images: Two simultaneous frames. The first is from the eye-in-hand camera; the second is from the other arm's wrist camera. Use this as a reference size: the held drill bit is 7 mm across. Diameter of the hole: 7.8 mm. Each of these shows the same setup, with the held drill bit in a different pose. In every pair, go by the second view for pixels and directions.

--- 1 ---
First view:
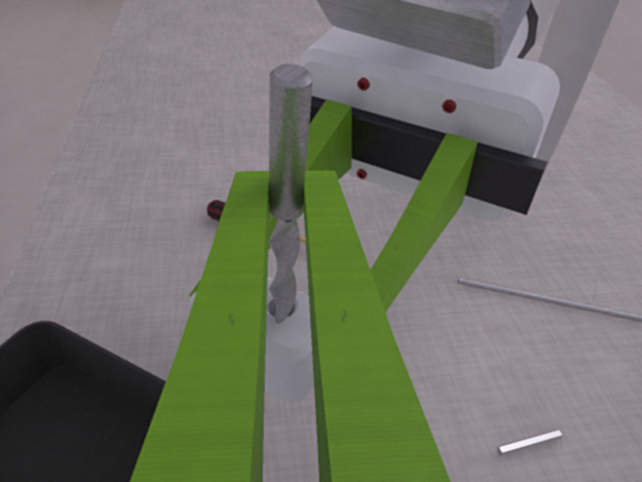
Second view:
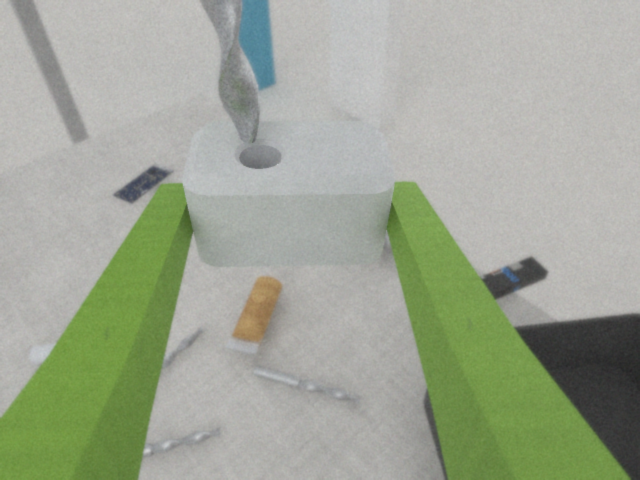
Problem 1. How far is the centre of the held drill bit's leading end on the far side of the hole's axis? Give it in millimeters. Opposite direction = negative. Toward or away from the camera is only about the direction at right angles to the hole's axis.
3.6
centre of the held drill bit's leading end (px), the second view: (247, 134)
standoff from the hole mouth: 1.7 mm

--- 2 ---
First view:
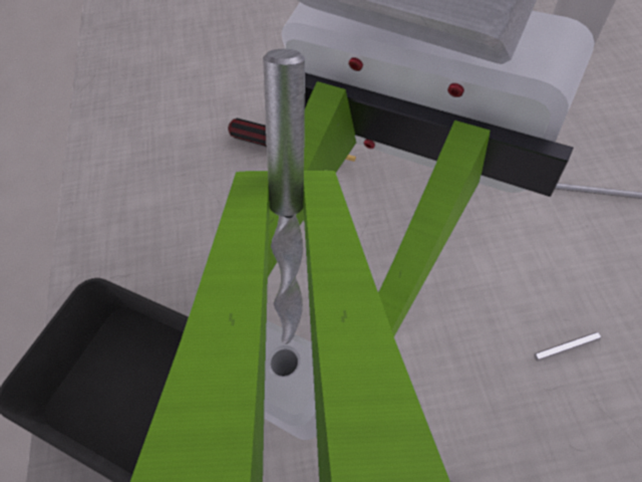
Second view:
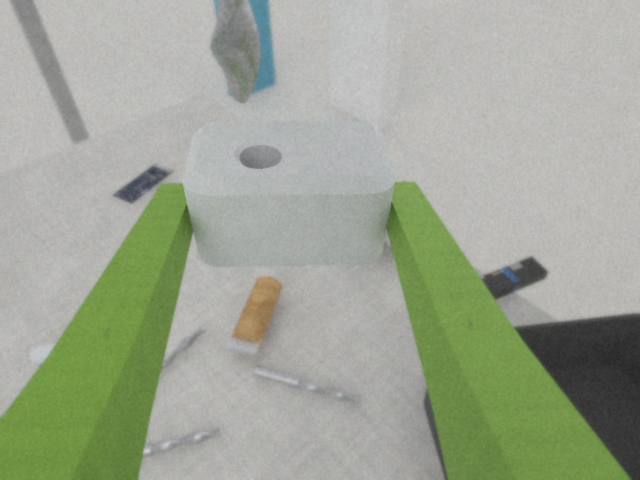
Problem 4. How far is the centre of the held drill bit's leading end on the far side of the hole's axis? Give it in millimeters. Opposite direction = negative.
-3.3
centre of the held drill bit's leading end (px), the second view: (238, 86)
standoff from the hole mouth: 15.0 mm
